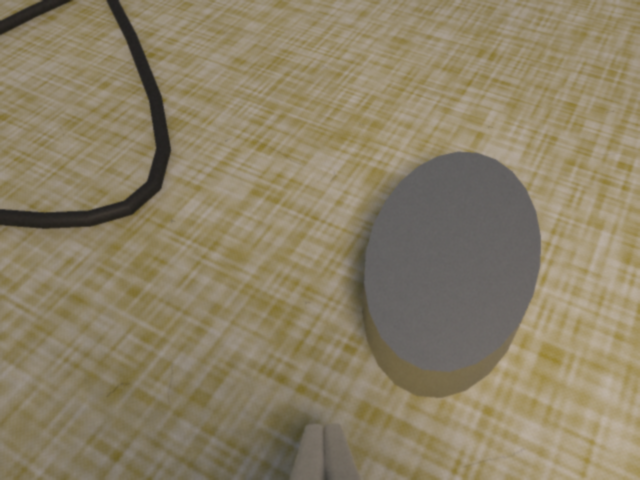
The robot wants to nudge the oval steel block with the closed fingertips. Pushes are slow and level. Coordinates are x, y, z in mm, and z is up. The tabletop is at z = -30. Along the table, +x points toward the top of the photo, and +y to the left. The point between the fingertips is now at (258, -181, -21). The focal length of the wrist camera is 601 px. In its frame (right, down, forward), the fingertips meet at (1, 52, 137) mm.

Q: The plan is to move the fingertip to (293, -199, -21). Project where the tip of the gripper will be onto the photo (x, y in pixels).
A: (393, 334)

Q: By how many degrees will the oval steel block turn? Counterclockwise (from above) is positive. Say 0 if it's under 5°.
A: 0

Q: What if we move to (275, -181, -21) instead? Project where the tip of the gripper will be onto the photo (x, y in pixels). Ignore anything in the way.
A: (324, 397)

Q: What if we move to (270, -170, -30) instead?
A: (280, 434)

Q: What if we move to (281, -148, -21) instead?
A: (194, 376)

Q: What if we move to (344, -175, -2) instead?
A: (303, 151)
